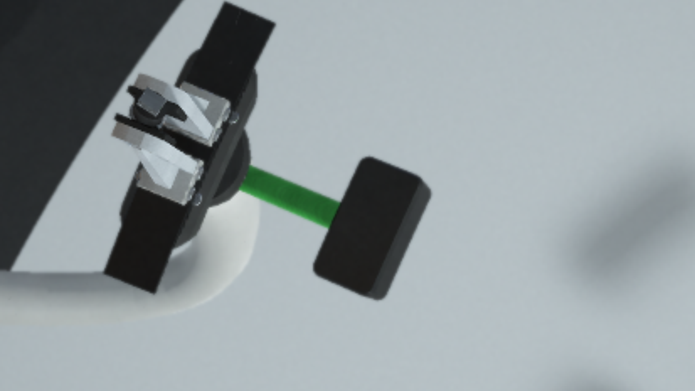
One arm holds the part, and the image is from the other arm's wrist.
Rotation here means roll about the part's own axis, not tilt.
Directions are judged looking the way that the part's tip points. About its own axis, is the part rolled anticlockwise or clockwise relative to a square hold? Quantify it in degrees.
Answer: 9° anticlockwise

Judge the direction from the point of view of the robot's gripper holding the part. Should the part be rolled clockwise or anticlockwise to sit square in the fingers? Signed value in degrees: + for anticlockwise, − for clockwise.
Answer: -9
